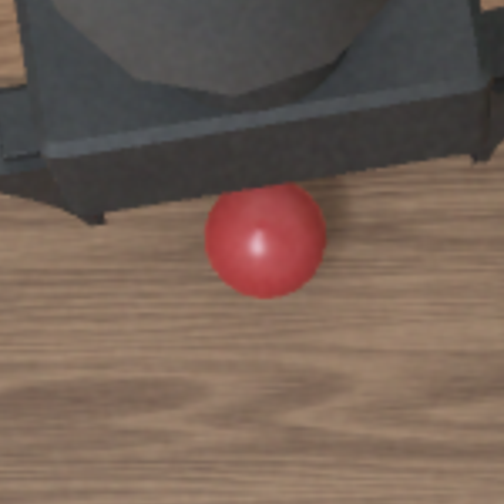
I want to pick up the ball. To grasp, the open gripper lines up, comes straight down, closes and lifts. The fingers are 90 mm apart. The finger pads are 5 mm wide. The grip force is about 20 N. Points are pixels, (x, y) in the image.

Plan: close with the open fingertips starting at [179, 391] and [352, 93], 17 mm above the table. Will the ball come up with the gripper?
Yes
